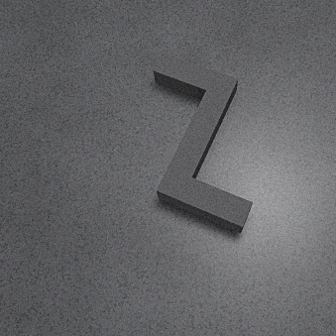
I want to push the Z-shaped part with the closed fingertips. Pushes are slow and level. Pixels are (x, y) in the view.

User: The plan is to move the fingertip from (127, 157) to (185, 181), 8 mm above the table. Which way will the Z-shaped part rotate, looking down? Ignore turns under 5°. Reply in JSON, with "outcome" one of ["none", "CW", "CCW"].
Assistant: {"outcome": "CCW"}
